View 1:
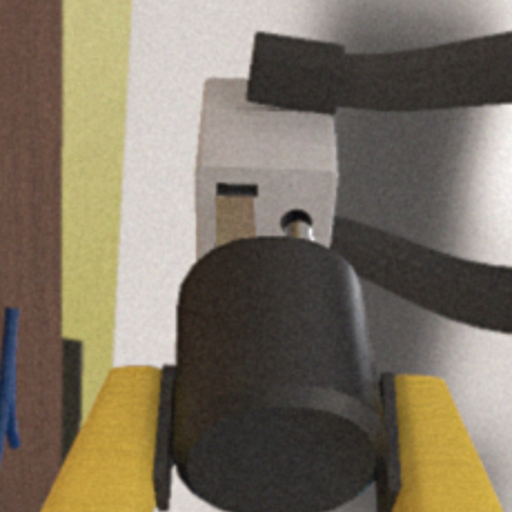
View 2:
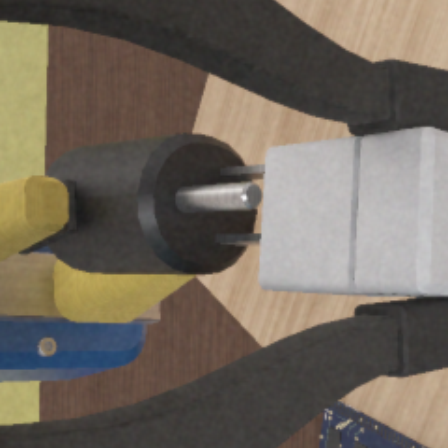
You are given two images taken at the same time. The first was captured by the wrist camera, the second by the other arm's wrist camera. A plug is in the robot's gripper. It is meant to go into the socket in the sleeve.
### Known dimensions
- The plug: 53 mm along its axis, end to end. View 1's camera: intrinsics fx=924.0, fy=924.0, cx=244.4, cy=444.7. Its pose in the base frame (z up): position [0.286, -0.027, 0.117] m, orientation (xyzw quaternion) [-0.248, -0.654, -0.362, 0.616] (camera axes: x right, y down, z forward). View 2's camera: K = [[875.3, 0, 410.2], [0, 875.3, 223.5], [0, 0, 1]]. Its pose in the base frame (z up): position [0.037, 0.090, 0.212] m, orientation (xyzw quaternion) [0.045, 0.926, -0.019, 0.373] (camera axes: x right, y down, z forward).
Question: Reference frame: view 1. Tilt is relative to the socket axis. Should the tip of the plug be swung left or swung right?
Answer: It should be swung right.

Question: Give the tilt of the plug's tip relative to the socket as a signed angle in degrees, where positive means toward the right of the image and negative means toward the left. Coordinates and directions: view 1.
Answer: -3°

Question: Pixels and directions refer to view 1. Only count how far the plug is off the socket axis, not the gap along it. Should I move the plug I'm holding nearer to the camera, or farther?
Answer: I should move it farther.

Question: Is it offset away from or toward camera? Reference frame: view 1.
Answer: Toward
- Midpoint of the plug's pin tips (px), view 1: (263, 231)
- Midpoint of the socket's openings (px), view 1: (263, 221)
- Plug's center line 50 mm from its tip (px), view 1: (280, 448)
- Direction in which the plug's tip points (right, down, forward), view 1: [-0.03, -0.74, 0.67]
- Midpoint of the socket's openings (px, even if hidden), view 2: (317, 225)
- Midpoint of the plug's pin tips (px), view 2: (278, 199)
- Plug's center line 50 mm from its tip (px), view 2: (105, 209)
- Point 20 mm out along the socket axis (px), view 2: (238, 229)
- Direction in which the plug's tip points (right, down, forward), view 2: [0.81, -0.03, -0.58]
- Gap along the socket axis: 10 mm
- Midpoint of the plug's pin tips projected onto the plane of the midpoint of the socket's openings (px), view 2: (319, 196)
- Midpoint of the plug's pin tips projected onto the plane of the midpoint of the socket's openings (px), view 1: (263, 198)
